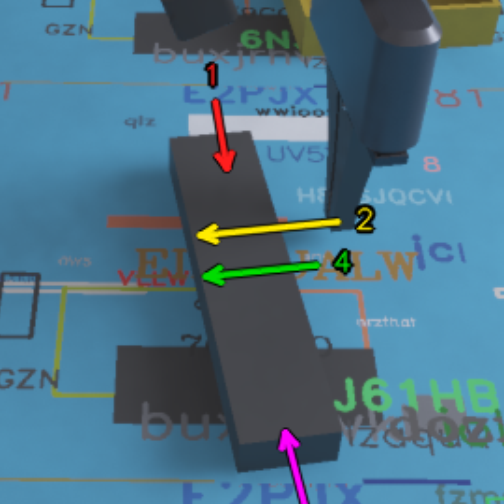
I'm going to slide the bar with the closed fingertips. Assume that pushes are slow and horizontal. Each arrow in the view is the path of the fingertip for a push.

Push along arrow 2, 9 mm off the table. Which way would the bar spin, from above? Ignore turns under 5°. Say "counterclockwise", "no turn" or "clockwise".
counterclockwise
